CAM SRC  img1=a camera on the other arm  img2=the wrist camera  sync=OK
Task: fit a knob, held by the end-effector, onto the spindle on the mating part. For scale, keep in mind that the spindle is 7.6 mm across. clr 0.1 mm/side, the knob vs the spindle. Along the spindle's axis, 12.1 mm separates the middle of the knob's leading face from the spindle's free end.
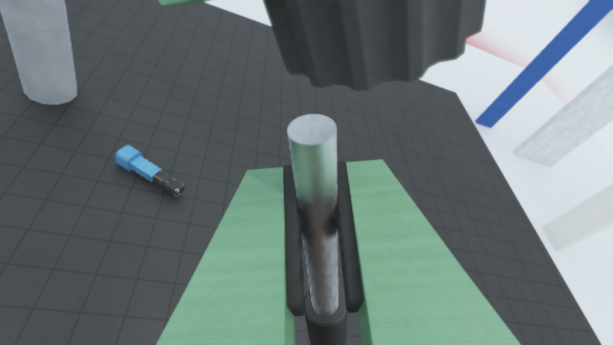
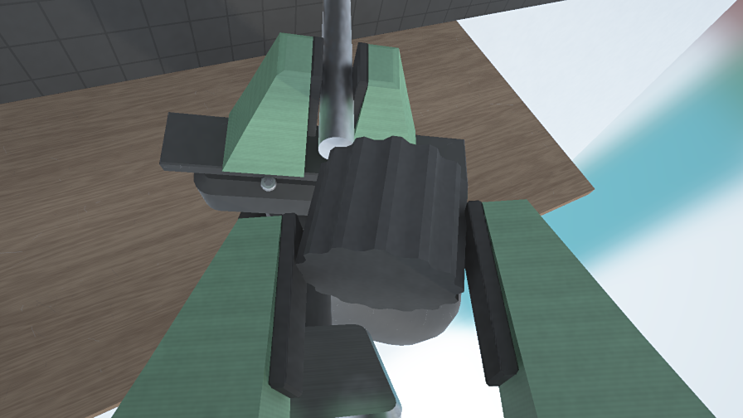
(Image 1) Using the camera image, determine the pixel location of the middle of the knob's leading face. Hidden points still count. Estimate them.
(374, 29)

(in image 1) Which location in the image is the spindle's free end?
(311, 128)

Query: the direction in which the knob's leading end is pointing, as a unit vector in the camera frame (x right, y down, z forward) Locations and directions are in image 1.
[0.25, 0.63, 0.74]

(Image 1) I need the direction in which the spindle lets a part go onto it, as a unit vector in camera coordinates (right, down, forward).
[0.07, 0.70, 0.71]

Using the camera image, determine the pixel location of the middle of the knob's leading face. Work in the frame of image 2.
(392, 184)

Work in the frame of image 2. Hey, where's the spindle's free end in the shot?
(336, 149)

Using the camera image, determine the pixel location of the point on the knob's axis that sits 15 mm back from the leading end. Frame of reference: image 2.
(381, 258)

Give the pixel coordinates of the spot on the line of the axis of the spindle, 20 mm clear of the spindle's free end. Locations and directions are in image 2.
(336, 234)

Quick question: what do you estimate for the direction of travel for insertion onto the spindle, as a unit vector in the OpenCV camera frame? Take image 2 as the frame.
[-0.04, -0.85, 0.53]

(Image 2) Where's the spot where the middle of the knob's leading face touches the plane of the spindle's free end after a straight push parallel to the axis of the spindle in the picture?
(388, 135)

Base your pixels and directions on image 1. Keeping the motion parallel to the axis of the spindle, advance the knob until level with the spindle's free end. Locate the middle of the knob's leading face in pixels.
(369, 102)

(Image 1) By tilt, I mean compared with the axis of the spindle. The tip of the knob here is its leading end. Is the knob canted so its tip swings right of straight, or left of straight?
Right

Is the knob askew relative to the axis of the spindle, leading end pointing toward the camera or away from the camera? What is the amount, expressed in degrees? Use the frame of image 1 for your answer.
away, 5°

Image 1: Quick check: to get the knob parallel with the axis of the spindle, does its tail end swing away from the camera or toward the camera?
away

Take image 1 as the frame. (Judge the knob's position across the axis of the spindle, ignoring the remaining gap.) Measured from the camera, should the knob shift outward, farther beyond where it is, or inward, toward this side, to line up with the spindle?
Inward

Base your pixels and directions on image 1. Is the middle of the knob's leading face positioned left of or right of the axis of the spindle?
right

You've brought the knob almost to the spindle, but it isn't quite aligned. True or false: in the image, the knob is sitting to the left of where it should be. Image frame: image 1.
False
